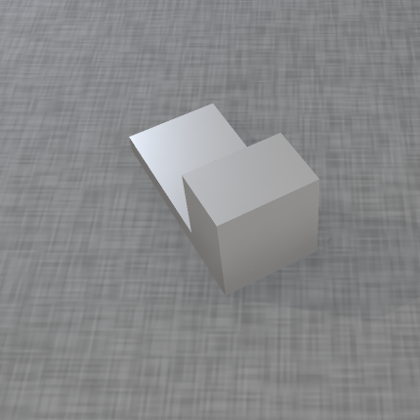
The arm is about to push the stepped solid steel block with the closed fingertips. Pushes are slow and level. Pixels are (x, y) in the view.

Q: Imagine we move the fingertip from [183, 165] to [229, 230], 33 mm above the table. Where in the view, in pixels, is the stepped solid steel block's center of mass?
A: [235, 199]

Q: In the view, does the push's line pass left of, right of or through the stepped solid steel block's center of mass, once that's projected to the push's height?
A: Left of it

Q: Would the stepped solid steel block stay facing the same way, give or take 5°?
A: No
